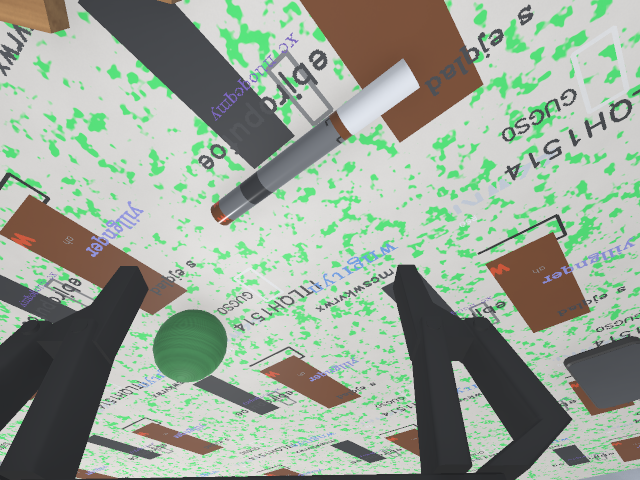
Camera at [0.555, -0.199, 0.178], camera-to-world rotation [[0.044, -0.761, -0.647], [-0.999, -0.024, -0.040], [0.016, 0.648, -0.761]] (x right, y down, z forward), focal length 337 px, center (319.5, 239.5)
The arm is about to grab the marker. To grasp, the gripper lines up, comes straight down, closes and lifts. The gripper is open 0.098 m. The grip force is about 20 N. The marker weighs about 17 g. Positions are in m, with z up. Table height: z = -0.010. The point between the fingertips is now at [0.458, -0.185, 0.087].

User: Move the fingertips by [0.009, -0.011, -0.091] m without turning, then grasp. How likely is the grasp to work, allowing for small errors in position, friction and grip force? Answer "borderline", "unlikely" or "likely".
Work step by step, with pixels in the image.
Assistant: Open fingertips: [218, 152] and [387, 152]
Their height above the table: 0.006 m
Way in: clear.
The fingers overlap it by 0.010 m from their tips.
Width at the pads: 0.041 m
Once gripped, the pads press on it head-on.
Weight: about 17 g
Center of mass: [303, 153], 0.000 m horizontally from the middle of where it's gripped
The pads can hold that.
Answer: likely

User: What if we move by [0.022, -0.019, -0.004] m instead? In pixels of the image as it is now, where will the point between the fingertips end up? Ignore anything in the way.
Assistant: [320, 227]

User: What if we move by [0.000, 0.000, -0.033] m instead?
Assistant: [277, 224]

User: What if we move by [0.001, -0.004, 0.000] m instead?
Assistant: [280, 275]

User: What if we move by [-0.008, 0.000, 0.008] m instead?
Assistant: [269, 306]
